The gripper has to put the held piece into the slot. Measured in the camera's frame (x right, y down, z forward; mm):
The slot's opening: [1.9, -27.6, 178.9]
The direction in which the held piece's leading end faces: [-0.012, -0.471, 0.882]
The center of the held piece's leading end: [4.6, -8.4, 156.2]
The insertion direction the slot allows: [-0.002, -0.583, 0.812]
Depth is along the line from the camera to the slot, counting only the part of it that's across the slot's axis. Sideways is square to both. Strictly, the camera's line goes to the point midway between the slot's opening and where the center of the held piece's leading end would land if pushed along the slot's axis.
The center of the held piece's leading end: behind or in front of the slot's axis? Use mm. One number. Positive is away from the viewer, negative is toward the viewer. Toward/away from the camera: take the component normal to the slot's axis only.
2.5
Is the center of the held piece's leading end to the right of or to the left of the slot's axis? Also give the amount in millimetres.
Right, 2.5 mm
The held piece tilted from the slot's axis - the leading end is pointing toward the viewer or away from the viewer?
Away
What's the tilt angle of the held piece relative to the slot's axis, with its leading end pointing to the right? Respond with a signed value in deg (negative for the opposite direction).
-1
